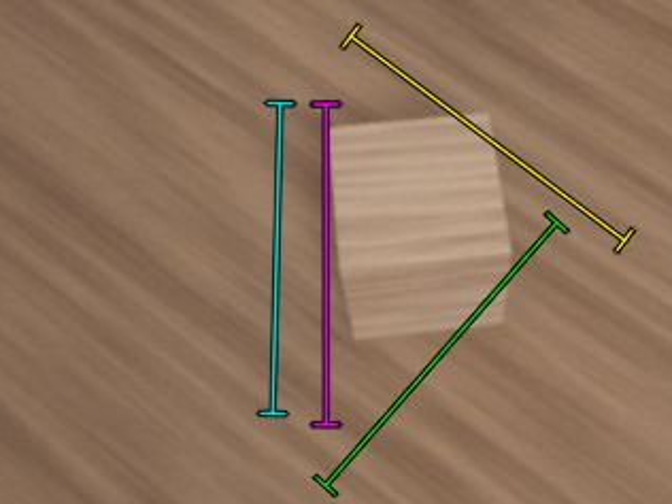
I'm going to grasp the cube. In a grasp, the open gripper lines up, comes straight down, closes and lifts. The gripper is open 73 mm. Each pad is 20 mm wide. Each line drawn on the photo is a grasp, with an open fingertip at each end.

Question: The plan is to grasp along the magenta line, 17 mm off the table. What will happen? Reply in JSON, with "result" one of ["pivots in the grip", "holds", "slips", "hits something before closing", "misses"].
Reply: {"result": "holds"}
